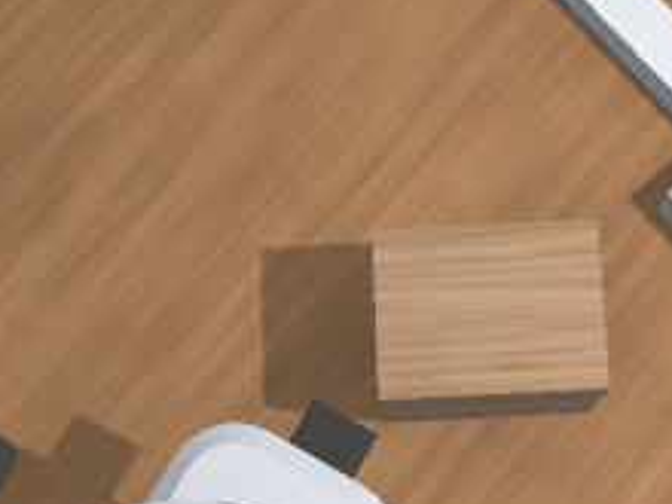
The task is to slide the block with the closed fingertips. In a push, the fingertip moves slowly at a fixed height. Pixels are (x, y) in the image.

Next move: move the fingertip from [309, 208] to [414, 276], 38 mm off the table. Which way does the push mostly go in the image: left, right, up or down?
right

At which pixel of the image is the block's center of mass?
[487, 326]

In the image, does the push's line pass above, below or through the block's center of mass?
Through it

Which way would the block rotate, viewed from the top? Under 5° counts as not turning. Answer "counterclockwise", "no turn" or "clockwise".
no turn
